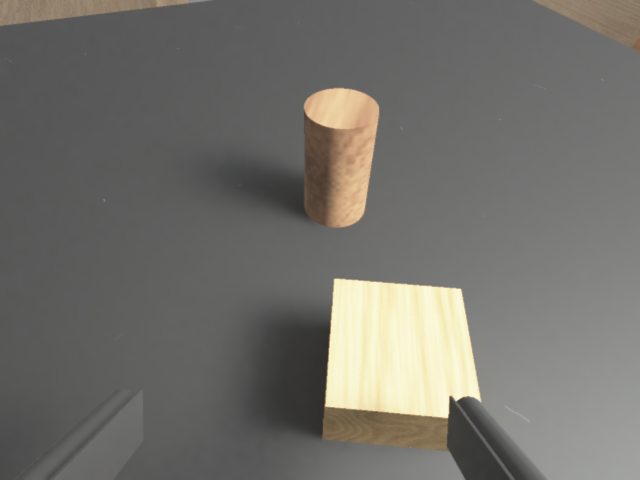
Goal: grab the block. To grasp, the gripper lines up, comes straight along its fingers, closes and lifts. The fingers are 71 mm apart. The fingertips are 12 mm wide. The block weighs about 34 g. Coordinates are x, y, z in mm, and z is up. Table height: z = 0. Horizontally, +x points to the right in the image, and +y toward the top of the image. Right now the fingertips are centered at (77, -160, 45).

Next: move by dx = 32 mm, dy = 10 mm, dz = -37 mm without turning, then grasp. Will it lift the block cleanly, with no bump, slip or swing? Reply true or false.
true

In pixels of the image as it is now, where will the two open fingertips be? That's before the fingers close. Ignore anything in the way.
(287, 420) and (509, 424)

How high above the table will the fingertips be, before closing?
9 mm

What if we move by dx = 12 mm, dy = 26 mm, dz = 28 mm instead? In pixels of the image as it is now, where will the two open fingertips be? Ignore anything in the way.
(191, 253) and (508, 261)

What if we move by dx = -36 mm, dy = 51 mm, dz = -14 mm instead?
(91, 273) and (300, 278)

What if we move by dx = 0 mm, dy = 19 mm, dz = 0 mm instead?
(164, 339) and (432, 345)

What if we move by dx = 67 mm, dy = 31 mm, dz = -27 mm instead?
(394, 347) and (604, 352)

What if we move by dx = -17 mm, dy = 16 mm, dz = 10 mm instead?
(76, 330) and (373, 337)
